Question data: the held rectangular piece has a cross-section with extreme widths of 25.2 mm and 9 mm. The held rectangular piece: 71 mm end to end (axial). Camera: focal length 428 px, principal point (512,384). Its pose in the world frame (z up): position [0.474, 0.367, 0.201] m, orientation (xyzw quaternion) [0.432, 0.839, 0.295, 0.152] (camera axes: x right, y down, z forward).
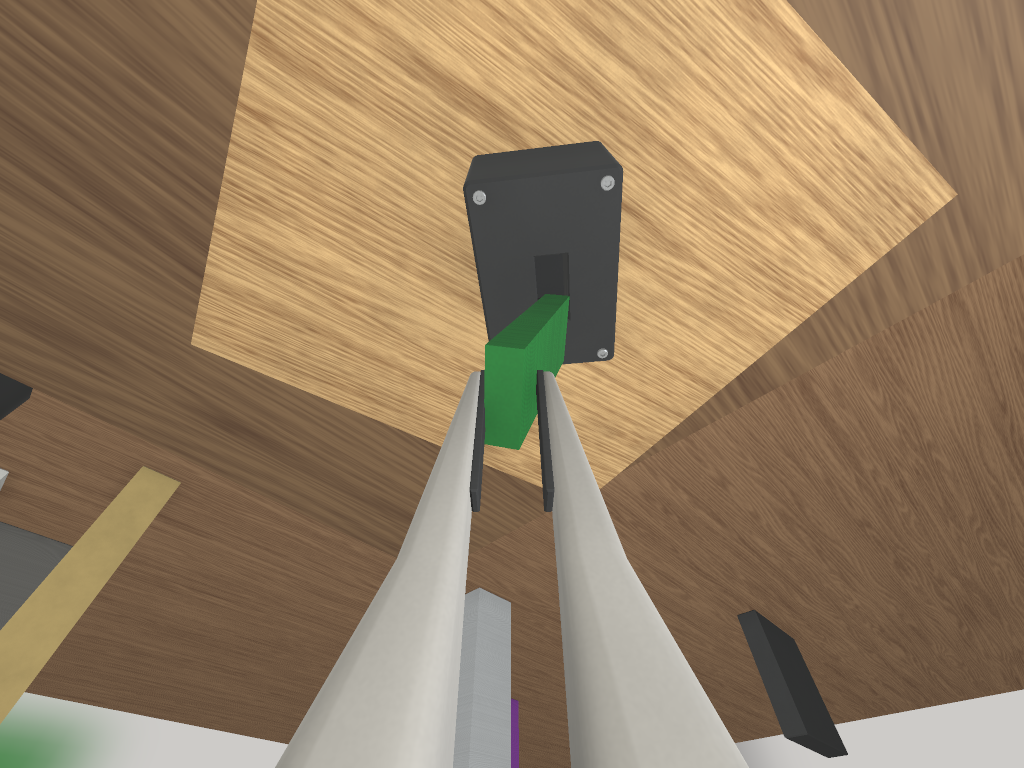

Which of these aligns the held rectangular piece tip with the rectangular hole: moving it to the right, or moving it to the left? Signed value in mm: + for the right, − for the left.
1
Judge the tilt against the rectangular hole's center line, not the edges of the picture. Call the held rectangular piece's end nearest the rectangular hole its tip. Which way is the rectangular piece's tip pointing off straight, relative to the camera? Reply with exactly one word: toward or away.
away
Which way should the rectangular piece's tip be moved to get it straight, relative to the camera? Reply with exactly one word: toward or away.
toward
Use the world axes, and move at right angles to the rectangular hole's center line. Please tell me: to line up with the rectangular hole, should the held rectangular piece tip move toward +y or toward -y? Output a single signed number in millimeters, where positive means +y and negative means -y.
-4
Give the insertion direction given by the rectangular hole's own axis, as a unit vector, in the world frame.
[0.00, 0.00, -1.00]
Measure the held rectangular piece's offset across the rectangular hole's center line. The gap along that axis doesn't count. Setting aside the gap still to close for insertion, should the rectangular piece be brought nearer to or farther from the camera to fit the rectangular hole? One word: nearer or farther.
nearer
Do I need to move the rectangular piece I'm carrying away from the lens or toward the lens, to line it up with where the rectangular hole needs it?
I need to move it toward the lens.
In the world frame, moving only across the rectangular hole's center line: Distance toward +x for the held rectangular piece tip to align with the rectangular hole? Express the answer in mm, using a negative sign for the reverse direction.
-6
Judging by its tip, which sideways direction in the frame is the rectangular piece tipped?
Right
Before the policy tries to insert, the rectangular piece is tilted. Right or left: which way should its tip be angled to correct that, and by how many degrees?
Left, 11 degrees
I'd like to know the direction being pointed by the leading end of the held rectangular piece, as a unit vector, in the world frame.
[0.09, 0.38, -0.92]
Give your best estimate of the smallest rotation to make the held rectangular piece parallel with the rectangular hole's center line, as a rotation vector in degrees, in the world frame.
[-22, 5, 0]
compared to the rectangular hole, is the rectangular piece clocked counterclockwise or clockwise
clockwise
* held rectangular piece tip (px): (554,328)
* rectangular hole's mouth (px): (552,290)
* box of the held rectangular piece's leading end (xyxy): [541, 293, 569, 360]
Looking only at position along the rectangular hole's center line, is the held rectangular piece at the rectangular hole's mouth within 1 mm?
no
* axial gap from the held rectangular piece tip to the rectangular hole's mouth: 17 mm
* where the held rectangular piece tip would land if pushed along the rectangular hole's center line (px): (551,305)
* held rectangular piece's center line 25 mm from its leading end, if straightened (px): (560,367)
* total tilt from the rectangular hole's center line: 23 deg
